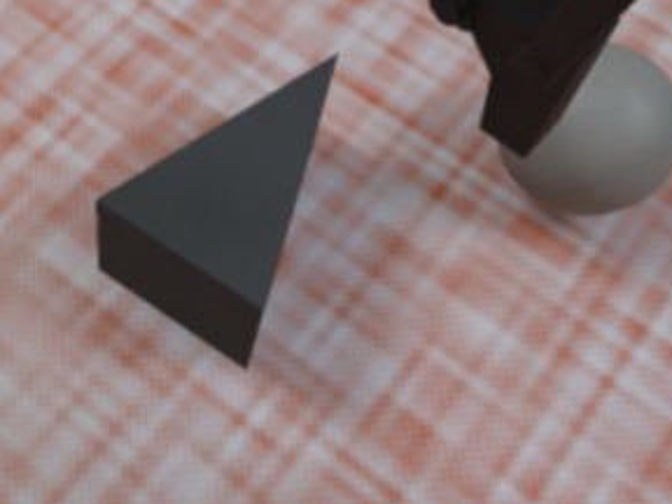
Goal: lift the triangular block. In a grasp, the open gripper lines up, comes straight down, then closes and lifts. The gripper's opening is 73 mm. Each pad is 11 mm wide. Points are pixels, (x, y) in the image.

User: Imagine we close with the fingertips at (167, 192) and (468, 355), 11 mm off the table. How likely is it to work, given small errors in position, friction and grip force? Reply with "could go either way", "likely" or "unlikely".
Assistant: could go either way
